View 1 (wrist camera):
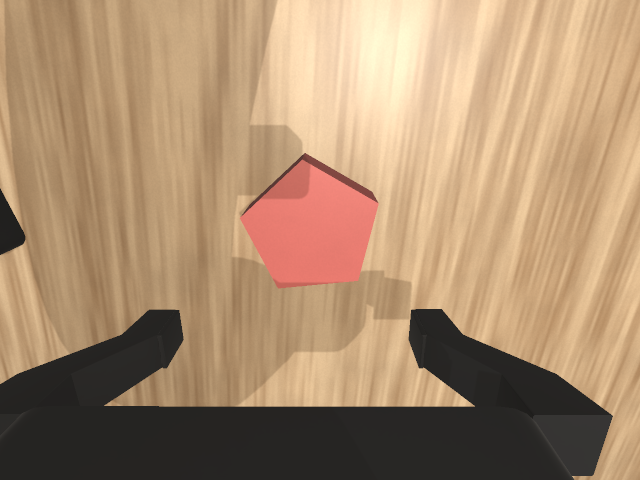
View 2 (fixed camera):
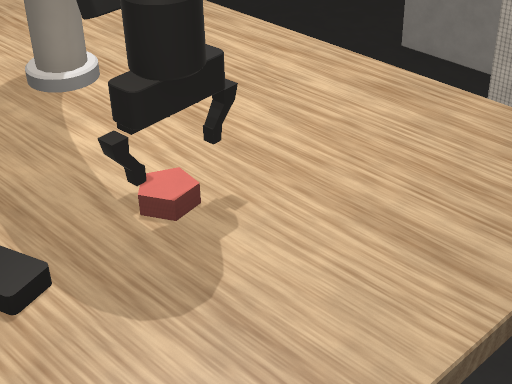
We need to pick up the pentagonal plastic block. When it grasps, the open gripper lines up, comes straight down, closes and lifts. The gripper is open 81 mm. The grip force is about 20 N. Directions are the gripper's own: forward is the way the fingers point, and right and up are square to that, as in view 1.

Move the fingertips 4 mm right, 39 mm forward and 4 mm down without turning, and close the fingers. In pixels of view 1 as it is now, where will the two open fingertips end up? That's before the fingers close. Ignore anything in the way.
[220, 284] and [398, 284]

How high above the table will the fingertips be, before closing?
20 mm

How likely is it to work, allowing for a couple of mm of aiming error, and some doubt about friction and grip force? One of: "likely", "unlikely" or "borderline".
borderline
